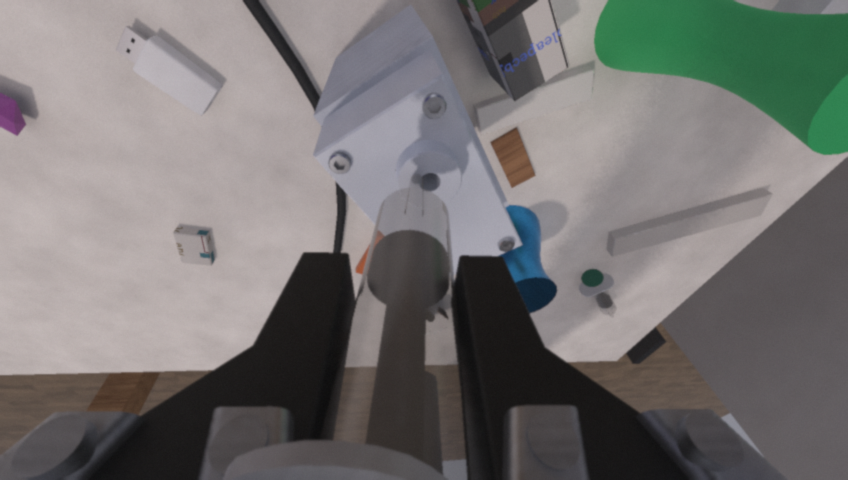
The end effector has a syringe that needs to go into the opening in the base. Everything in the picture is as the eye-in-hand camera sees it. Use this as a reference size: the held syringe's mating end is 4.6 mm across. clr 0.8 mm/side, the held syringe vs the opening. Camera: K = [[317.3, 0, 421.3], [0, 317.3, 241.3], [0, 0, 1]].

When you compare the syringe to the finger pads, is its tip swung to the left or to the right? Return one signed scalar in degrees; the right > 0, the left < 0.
3

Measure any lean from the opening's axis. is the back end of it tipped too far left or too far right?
left

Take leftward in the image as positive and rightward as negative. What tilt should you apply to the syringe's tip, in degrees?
6°

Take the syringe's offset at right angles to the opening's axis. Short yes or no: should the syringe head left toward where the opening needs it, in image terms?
No

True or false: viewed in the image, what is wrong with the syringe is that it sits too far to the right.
False

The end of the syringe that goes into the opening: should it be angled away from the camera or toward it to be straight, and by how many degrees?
Toward the camera, 7°

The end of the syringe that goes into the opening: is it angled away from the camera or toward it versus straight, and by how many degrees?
Away from the camera, 7°

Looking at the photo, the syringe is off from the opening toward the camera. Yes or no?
Yes
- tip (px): [416, 180]
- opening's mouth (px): [430, 182]
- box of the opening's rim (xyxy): [419, 173, 440, 191]
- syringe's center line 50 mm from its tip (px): [405, 318]
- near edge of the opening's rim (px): [428, 173]
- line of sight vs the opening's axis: 33 deg
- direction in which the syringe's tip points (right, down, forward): [0.03, -0.60, 0.80]
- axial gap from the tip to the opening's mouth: 0.4 mm
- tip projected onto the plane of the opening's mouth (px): [416, 179]
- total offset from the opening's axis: 4.1 mm
